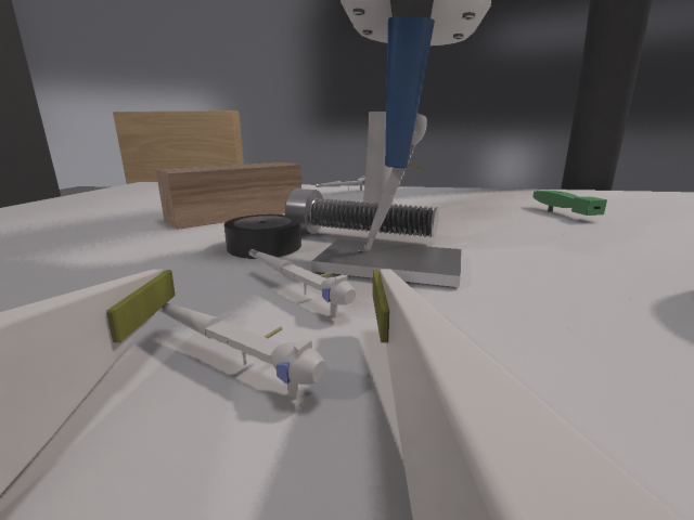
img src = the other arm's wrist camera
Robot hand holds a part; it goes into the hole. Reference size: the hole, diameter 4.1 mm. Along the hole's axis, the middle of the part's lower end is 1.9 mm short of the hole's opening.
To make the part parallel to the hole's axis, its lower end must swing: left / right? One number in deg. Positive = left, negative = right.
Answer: -20
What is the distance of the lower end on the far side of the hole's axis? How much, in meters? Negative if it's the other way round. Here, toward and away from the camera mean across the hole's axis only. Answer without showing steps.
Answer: -0.001
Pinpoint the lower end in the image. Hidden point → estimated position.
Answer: (366, 249)
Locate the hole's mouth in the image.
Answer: (361, 251)
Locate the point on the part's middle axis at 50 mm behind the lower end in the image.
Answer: (403, 159)
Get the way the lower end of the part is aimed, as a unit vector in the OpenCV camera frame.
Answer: [-0.35, 0.89, 0.28]
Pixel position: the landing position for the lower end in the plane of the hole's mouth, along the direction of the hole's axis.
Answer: (366, 252)
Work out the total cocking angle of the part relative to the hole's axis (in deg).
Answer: 21 deg
